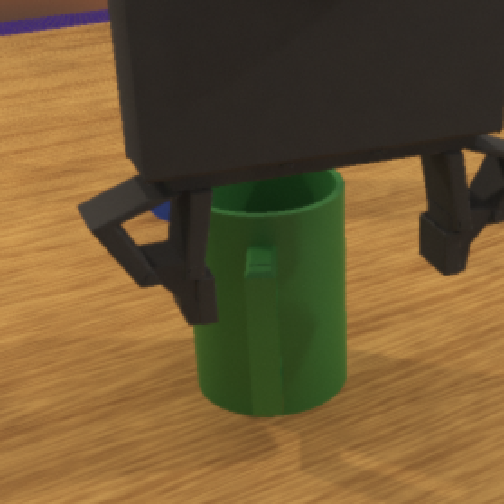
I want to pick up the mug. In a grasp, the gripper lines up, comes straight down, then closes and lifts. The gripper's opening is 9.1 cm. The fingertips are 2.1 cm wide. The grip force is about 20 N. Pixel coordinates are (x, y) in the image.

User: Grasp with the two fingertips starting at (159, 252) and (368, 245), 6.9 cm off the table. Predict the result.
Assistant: It's held firmly, and lifts cleanly.
